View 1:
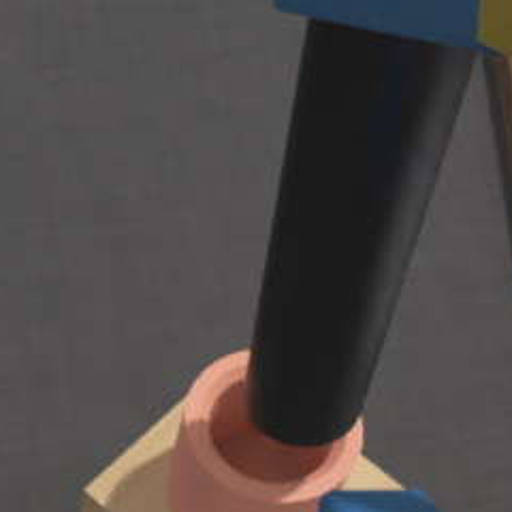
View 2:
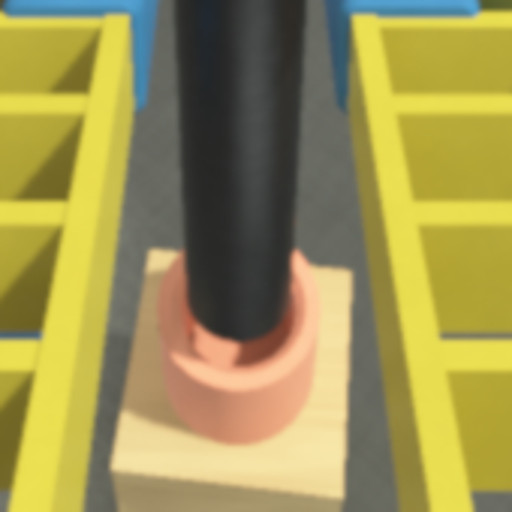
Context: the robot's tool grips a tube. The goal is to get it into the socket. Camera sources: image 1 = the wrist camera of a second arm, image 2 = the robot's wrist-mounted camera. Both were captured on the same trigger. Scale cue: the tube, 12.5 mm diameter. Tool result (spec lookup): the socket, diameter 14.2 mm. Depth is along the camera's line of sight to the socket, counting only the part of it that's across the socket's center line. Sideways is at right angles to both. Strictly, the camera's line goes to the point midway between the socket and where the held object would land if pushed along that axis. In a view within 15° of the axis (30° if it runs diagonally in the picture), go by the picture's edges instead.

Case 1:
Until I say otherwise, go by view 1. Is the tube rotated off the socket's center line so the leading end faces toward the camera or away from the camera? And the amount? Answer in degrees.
2° toward
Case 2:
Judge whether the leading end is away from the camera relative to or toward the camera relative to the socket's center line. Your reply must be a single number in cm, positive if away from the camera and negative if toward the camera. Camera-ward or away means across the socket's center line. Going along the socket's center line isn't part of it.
-0.04
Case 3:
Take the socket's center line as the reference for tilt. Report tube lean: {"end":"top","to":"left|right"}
{"end":"top","to":"left"}
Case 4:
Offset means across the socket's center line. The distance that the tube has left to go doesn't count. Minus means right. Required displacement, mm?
1.8 mm
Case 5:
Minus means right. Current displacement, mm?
-1.8 mm
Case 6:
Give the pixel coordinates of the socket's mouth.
(273, 423)
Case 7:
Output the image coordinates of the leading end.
(301, 398)
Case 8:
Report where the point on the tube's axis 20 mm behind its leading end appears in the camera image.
(332, 276)
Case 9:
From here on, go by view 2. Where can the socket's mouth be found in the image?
(238, 304)
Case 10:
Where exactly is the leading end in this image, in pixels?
(238, 291)
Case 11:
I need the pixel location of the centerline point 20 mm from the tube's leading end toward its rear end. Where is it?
(239, 185)
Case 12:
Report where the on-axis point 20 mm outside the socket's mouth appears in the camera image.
(238, 220)
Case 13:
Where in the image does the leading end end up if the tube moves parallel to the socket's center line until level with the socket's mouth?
(238, 319)
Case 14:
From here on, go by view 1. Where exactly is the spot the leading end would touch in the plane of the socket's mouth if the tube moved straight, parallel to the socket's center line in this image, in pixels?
(287, 432)
